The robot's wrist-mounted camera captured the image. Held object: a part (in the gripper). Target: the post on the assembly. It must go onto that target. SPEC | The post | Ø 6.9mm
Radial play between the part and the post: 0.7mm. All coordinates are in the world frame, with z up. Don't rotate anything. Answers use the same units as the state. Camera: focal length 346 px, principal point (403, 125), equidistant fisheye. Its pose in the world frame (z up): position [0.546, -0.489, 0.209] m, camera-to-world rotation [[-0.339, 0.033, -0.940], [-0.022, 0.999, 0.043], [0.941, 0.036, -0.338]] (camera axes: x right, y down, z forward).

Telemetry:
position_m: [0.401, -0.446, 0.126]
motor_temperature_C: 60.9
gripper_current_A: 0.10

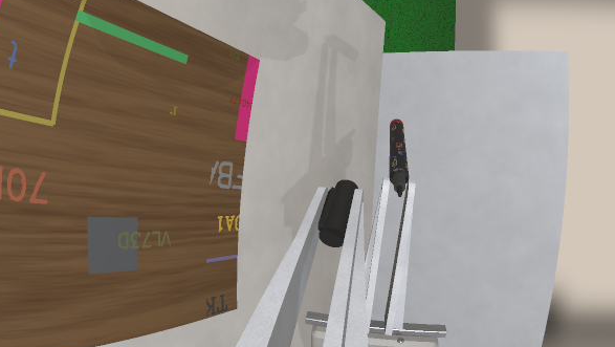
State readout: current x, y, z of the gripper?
[0.401, -0.446, 0.126]
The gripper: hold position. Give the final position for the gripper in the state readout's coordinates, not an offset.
[0.401, -0.446, 0.126]
